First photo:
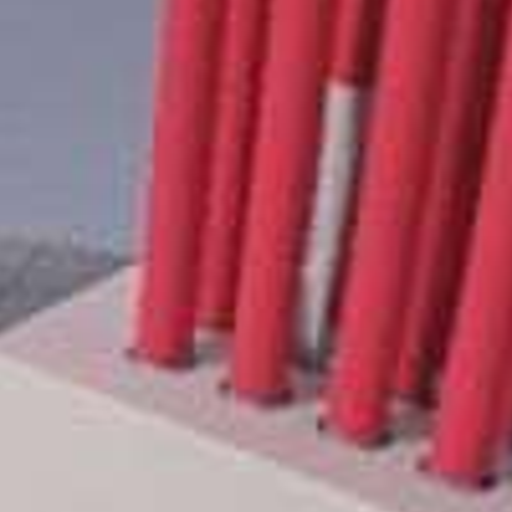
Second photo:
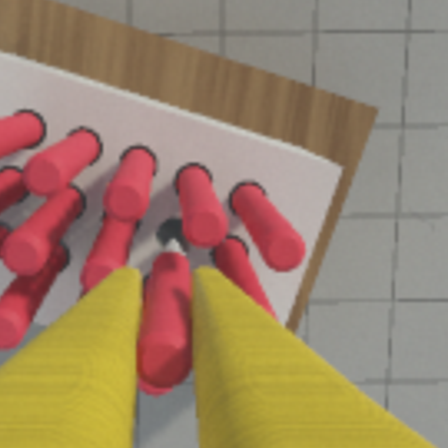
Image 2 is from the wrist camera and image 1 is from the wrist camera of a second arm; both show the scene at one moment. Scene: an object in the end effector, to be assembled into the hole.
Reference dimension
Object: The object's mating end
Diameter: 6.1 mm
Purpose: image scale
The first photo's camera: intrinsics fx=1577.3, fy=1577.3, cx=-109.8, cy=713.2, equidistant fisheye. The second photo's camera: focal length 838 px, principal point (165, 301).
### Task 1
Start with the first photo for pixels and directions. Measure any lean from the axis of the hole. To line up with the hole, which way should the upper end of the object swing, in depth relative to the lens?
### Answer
Away from the lens
